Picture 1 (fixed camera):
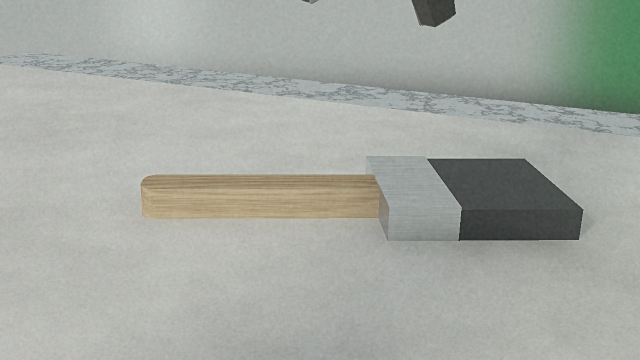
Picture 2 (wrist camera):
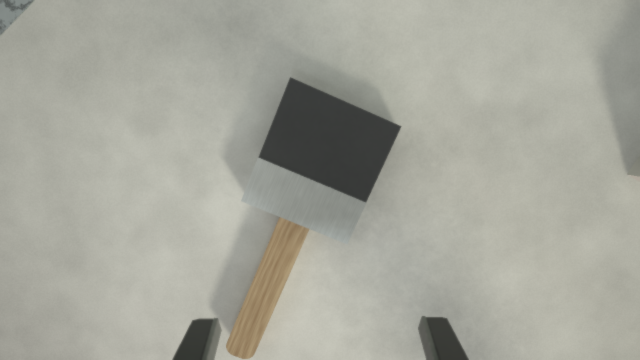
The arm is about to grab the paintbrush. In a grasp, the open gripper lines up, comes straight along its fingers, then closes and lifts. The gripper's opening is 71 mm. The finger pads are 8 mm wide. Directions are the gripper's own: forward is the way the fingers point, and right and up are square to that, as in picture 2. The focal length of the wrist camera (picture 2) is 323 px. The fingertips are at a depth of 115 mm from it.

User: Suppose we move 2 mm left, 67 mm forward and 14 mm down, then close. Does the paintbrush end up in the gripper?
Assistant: No.

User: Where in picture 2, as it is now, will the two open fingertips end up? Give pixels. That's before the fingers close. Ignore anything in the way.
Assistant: (250, 223) and (379, 222)

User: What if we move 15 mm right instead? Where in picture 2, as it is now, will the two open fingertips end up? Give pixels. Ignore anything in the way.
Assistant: (263, 323) and (462, 321)

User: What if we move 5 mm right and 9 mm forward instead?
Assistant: (238, 301) and (425, 299)

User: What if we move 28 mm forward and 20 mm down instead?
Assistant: (242, 291) and (396, 289)

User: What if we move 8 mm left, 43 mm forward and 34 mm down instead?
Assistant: (235, 283) and (371, 282)

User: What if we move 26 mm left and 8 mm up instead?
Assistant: (138, 311) and (346, 309)
